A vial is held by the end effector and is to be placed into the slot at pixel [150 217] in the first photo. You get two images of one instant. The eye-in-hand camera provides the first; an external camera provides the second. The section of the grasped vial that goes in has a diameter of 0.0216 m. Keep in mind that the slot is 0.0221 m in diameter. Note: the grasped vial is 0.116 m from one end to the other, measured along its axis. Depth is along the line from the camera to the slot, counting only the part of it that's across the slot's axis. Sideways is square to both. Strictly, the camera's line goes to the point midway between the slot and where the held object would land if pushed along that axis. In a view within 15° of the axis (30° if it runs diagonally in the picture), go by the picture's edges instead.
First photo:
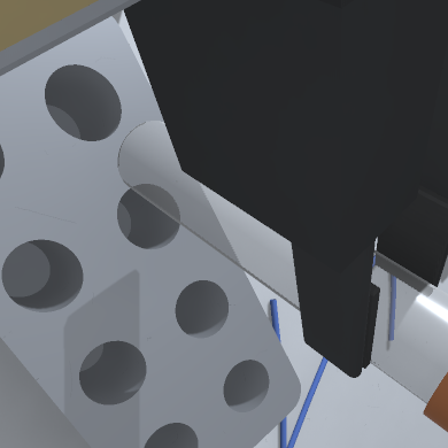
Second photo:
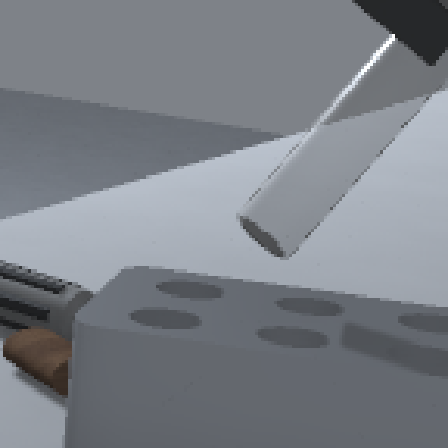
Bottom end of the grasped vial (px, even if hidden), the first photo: (148, 155)
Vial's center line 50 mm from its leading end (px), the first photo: (269, 236)
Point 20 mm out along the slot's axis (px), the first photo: (173, 214)
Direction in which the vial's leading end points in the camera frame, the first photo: [-0.74, -0.54, 0.40]
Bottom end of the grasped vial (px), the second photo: (261, 237)
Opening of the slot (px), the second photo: (310, 306)
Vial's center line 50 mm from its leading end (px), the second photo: (367, 115)
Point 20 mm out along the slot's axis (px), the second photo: (318, 244)
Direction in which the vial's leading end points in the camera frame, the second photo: [-0.61, 0.72, 0.33]
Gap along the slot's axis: 19.4 mm
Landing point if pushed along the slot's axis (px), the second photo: (255, 297)
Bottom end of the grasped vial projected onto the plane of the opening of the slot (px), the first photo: (126, 164)
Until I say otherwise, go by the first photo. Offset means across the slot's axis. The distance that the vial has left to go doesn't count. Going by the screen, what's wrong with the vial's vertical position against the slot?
It's high
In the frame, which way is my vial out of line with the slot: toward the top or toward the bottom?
top
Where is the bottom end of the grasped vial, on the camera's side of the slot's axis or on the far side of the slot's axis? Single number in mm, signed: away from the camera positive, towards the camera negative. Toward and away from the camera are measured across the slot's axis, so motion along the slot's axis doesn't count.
-1.9
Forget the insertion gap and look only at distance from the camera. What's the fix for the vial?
Move it away from the camera.
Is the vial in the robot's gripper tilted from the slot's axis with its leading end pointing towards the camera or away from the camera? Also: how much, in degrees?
Towards, 9.7°
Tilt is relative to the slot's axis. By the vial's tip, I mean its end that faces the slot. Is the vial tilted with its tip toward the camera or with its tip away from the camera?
It's tilted 9.7° with its tip toward the camera.
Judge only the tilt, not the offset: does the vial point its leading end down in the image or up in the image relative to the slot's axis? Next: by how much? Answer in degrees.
Up, 32.9°
